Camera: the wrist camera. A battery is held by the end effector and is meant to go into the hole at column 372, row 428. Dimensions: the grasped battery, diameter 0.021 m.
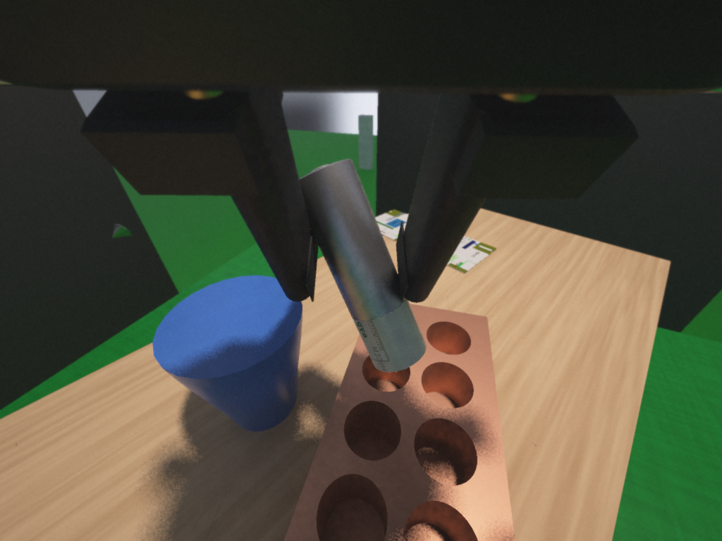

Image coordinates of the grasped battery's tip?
(399,353)
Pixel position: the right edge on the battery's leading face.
(426,346)
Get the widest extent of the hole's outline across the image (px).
60 px
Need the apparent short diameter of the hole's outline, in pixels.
57 px
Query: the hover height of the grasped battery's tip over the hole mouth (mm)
28.2 mm
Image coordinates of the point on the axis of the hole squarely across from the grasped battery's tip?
(372,387)
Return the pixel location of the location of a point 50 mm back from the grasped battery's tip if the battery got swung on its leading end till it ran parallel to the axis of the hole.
(411,236)
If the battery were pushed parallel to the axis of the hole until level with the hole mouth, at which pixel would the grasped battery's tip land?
(395,395)
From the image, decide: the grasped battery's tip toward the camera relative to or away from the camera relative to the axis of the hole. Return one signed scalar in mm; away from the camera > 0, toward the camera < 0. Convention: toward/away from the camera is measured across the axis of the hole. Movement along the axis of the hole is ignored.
+15.1
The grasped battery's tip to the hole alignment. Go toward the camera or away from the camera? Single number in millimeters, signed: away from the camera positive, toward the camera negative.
-15.1
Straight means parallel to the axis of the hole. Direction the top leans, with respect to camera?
Away from the camera.
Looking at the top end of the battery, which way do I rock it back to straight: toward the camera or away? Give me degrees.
Toward the camera, 18°
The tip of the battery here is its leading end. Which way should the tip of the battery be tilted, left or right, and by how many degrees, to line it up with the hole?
Left, 24 degrees
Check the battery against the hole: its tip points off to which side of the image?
Right
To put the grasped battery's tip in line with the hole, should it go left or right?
Left
